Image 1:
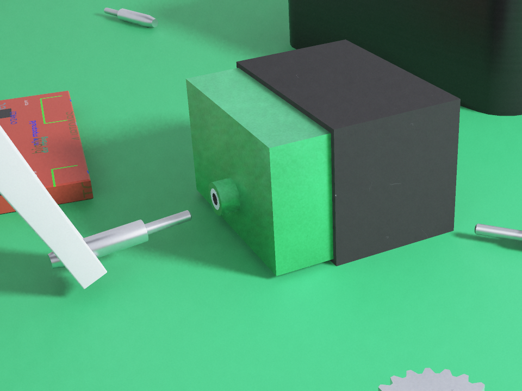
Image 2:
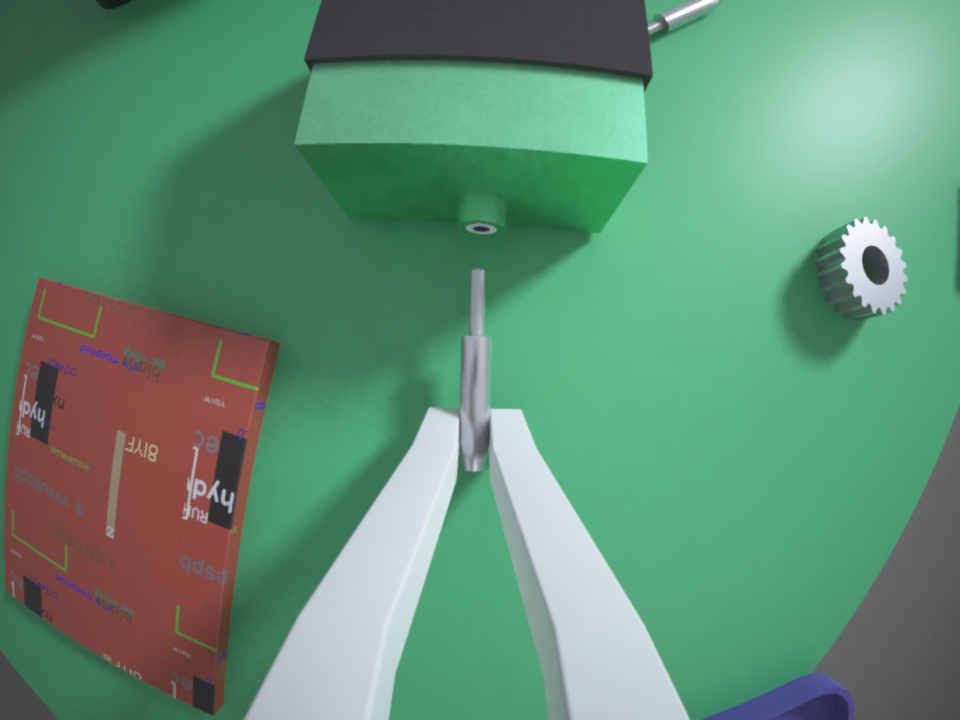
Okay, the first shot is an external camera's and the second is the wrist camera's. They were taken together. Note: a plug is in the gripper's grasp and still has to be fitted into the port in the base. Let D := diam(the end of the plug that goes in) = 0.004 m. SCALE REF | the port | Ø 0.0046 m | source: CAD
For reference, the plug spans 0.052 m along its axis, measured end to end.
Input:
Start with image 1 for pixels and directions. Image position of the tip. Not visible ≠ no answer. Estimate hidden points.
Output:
x=190, y=214

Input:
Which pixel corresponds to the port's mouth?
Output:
x=215, y=199

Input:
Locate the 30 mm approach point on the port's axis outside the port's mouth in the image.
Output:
x=135, y=219

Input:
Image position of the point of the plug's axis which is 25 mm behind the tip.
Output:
x=125, y=236

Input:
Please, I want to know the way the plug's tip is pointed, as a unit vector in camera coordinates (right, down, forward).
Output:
[0.88, -0.30, 0.37]

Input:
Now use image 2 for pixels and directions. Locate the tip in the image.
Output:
x=478, y=269

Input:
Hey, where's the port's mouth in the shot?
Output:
x=481, y=228

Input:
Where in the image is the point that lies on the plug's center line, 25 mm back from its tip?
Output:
x=475, y=364

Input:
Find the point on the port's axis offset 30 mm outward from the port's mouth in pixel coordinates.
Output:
x=472, y=343

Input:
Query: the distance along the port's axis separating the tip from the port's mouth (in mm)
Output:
10

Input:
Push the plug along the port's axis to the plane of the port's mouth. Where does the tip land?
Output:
x=480, y=233

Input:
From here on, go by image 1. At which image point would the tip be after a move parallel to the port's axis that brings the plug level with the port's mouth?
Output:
x=215, y=208

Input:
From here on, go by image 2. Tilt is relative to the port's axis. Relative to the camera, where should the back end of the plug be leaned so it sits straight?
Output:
Toward the camera

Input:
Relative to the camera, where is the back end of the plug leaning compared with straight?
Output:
Away from the camera

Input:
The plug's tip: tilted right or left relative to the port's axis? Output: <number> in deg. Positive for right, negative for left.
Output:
-3

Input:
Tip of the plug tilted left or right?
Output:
Left

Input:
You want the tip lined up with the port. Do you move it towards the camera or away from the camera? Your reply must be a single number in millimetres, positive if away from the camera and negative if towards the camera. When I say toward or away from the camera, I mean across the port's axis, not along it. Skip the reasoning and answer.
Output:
-4

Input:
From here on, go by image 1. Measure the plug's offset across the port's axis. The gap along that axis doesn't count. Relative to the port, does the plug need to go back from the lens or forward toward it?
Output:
Forward toward the lens, 2 mm.
